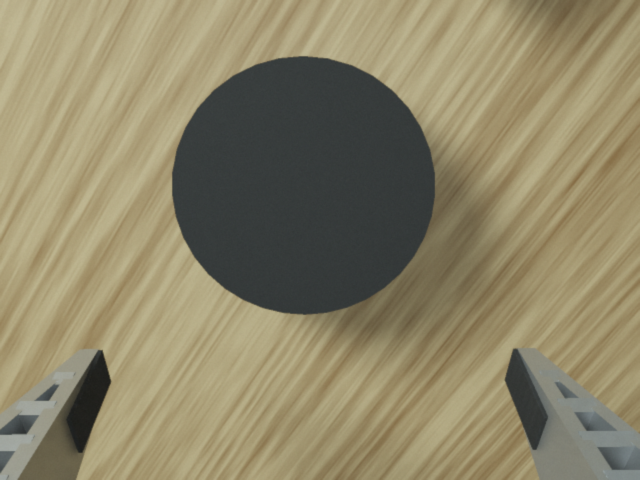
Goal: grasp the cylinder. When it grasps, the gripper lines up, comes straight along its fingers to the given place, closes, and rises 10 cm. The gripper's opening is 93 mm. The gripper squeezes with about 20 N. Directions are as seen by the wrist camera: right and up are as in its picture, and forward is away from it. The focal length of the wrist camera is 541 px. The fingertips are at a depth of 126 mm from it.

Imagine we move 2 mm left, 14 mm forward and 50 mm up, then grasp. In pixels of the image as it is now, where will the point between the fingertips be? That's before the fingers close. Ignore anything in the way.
[302, 157]

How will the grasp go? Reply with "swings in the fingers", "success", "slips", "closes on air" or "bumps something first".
success

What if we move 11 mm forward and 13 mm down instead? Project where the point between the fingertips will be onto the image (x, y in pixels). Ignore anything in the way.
[310, 406]

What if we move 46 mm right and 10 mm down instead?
[505, 406]

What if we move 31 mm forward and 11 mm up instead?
[311, 302]
